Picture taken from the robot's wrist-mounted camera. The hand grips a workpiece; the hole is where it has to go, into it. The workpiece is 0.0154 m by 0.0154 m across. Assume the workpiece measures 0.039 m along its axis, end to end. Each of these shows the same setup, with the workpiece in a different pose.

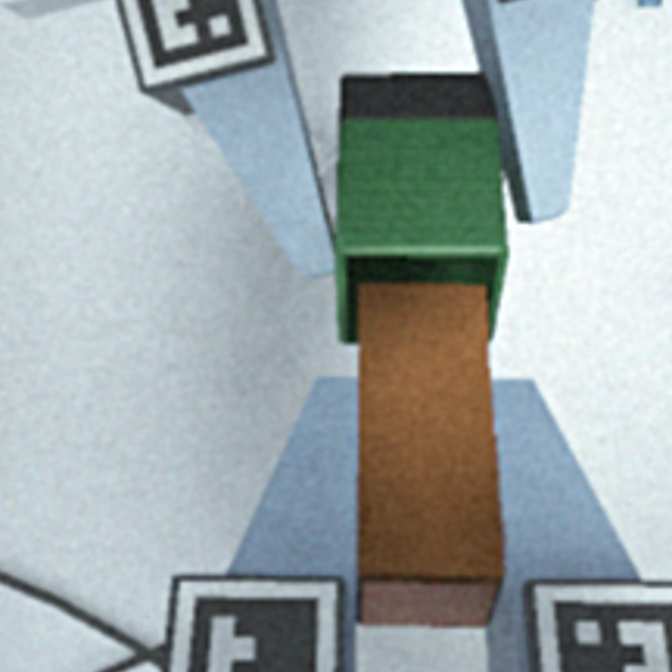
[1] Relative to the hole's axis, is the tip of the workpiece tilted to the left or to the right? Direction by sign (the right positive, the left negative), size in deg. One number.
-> 0
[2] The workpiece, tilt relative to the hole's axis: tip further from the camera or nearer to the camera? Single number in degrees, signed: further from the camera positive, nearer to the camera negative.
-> 0
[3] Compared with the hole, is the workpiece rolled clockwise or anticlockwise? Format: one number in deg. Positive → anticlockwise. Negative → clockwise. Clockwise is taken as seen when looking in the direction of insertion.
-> 0
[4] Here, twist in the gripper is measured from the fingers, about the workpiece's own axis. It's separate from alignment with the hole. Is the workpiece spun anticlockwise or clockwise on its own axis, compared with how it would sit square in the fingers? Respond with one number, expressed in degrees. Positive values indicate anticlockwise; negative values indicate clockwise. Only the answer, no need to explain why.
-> 0

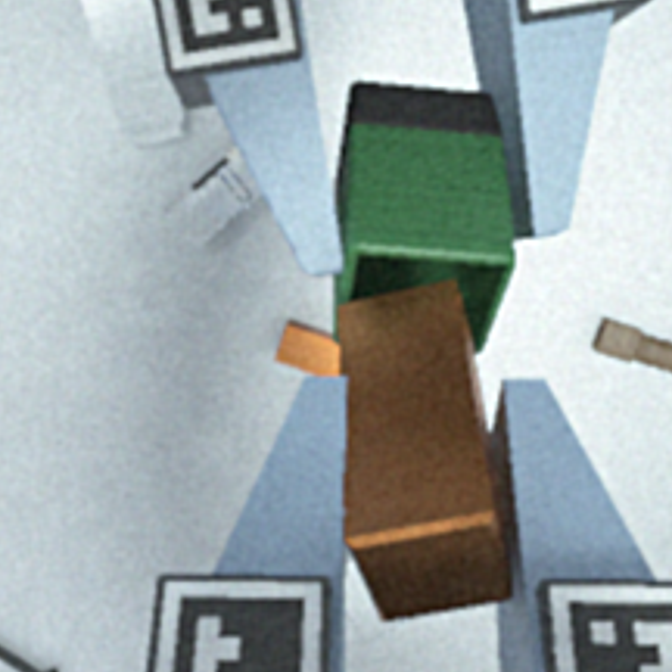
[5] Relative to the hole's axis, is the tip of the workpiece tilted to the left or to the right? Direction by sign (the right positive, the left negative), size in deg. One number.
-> -3
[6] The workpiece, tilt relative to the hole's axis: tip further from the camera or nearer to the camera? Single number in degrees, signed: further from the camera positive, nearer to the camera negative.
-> 12
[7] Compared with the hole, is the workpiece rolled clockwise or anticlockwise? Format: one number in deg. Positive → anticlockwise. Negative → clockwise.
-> 22
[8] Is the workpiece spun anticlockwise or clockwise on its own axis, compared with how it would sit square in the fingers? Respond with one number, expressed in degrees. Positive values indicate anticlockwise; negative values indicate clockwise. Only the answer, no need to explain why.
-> 15

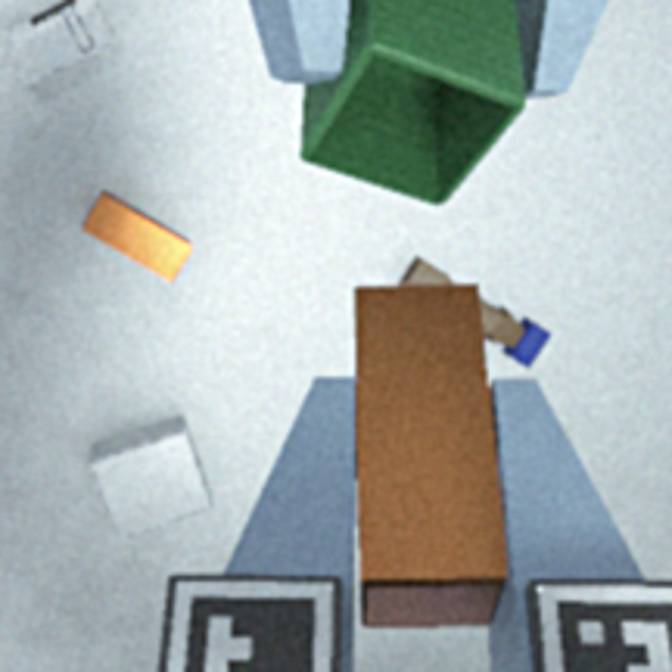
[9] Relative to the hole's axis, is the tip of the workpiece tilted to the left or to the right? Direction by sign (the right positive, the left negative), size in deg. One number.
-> -2
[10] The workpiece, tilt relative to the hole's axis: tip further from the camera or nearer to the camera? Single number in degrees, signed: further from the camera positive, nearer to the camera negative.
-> -1
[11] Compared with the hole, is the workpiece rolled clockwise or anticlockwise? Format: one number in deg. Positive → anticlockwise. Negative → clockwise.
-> 26
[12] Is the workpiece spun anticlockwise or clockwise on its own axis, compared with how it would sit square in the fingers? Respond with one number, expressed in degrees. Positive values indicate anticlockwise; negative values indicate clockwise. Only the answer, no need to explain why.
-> 0

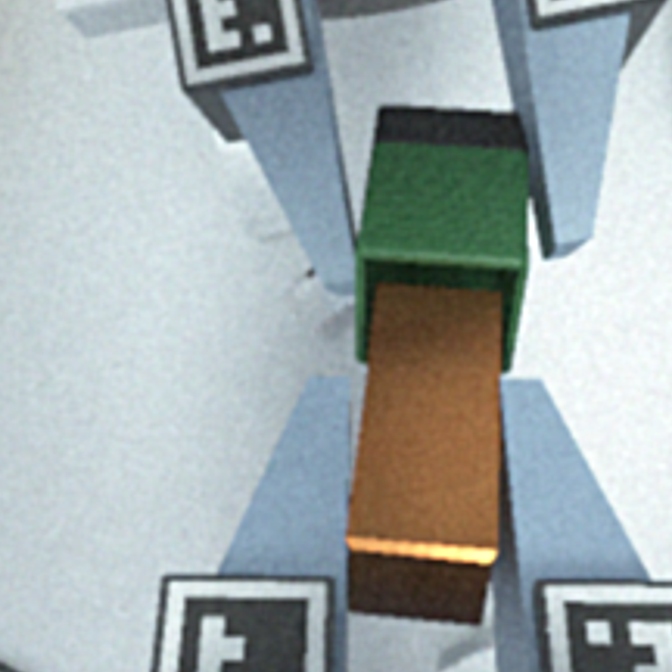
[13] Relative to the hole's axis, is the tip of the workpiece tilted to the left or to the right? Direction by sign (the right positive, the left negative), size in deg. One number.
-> 0
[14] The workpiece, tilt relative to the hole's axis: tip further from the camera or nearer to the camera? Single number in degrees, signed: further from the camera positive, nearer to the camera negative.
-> 0
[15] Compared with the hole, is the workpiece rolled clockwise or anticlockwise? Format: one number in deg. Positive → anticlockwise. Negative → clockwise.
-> 0
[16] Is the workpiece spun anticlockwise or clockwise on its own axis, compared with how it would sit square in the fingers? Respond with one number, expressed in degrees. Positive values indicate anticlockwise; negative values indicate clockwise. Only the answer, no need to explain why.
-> 0

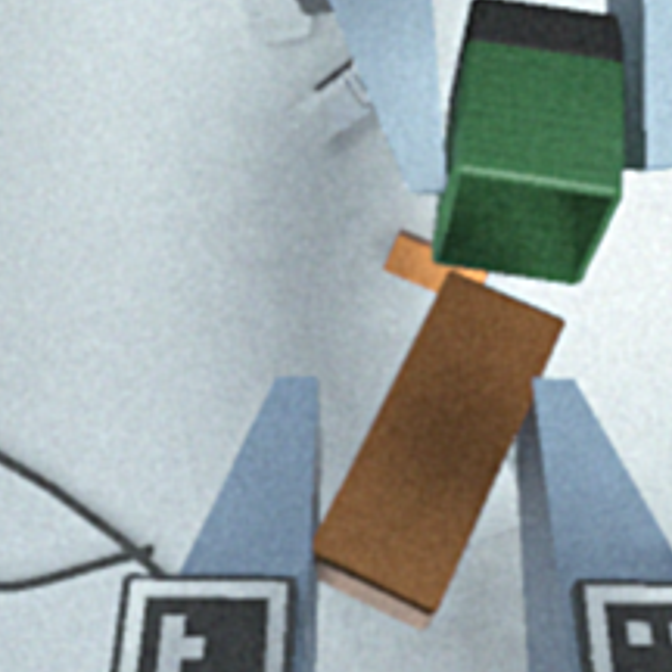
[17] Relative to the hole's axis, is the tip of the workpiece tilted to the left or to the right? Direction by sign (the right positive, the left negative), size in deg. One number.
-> 19
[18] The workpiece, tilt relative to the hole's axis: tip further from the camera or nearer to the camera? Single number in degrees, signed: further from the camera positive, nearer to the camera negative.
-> -6
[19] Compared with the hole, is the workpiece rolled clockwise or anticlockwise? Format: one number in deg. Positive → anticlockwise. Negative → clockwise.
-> 2
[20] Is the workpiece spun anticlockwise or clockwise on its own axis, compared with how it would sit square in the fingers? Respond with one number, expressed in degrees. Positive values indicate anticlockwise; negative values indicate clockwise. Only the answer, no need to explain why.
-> -1

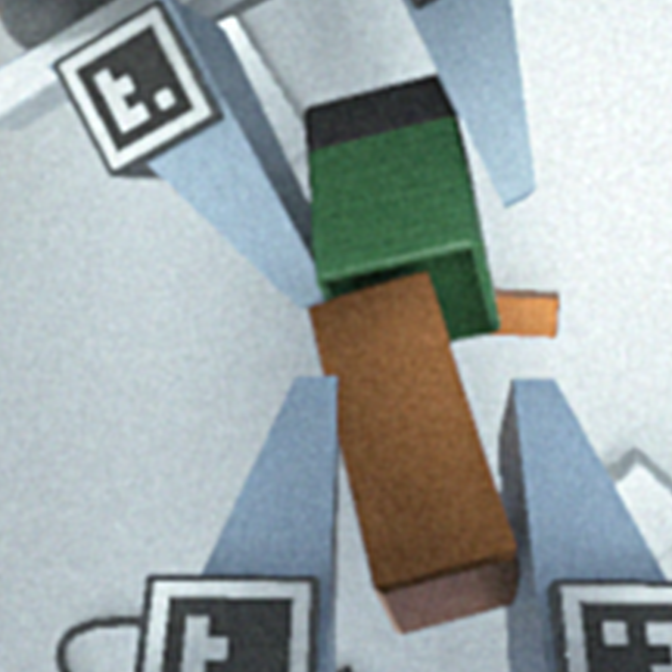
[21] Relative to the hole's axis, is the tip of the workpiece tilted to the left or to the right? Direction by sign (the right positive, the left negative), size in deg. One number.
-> -8
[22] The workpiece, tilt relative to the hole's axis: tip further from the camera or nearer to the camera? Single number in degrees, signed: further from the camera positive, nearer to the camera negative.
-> 0
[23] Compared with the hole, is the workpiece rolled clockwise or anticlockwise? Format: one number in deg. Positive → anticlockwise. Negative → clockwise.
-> -4
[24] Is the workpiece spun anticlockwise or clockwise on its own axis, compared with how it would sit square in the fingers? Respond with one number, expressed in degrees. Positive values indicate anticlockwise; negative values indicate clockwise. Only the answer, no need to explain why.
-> 11

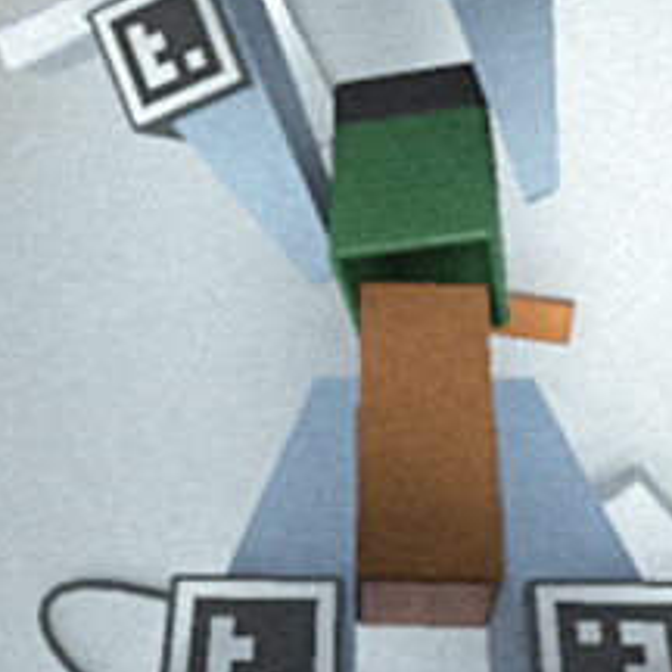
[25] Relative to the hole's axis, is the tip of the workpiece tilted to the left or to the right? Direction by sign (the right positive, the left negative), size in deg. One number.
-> 1
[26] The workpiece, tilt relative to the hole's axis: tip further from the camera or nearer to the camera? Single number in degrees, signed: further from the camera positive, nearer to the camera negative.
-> 0
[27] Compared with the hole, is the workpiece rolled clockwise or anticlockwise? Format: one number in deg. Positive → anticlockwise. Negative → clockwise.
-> -12
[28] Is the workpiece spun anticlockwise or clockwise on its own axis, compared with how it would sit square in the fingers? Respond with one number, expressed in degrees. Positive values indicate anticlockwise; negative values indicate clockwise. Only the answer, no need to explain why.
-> 0

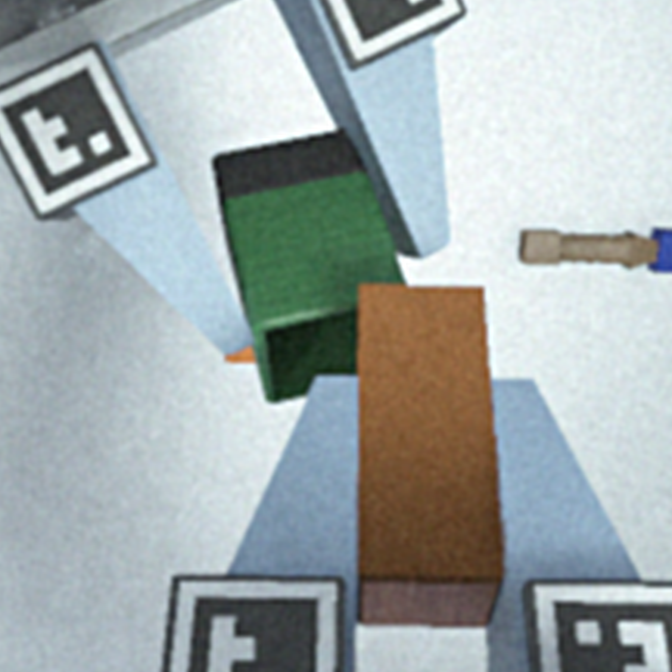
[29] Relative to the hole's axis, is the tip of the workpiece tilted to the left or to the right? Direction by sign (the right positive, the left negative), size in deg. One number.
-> 15
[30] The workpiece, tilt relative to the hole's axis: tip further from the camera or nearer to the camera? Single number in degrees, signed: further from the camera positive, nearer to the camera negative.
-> 4
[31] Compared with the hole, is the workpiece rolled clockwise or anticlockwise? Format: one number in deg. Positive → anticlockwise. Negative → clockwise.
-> 0
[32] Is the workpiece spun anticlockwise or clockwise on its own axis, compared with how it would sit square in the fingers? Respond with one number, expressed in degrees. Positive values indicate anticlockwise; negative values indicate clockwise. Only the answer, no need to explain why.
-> 0
